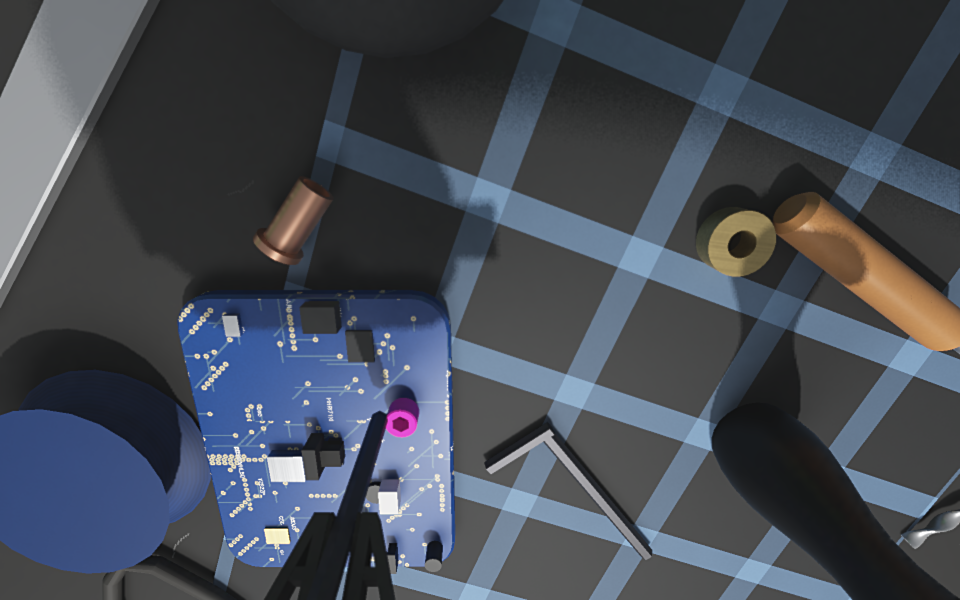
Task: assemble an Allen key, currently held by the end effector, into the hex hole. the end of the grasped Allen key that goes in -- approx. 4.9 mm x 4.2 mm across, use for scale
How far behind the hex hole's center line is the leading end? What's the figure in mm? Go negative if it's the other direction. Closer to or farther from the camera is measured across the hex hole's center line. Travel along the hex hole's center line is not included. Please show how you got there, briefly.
Leading end at (380, 417), hex hole at (400, 424)
Gap along the axis ≈ 1.9 mm
Pushed straight in, it lands at (381, 413)
Its miss has a component of 5.7 px toward the viewer
Scale that way ≈ 3.0 px/mm
Offset = 5.7 / 3.0 = 1.9 mm
Answer: -1.9
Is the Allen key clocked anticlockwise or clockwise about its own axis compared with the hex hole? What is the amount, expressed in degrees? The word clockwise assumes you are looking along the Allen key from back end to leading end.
0 deg
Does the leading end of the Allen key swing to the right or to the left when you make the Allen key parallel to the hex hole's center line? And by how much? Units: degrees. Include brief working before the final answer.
Leading end at (380, 417)
50 mm back along its center line: (328, 577)
If it were straight, that would be at (325, 574)
The difference has a component of 3.9 px to the right
At about 5.63 px/mm, that's 3.9 / 5.63 = 0.7 mm
Its back end leans asin(0.7 / 50) = 1° that way, so its leading end points to the left
Answer: right, 1 deg
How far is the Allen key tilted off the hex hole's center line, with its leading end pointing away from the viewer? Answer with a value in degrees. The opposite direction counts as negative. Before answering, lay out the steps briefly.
If it were straight, the Allen key would be seen about 35° from end-on
It's seen about 36° from end-on
Its back end leans 36 - 35 = 1° away from the viewer, so its leading end points toward the viewer
Answer: -1
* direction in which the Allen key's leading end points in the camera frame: [-0.01, -0.34, 0.94]
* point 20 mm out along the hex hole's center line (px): (388, 471)
